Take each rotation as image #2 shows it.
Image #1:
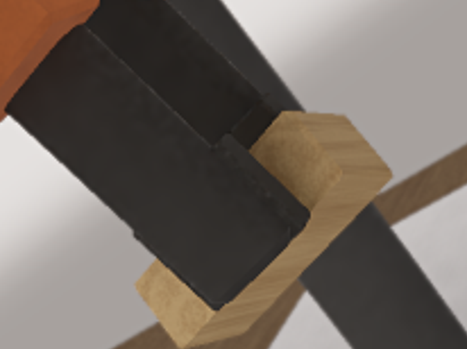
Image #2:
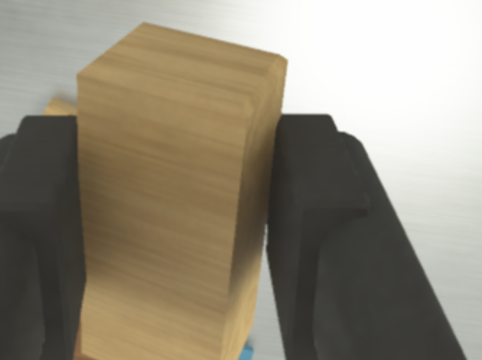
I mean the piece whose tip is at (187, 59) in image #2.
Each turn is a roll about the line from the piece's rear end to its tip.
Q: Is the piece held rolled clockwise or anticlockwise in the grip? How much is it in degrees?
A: Clockwise, 24 degrees
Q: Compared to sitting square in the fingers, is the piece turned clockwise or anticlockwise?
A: Clockwise
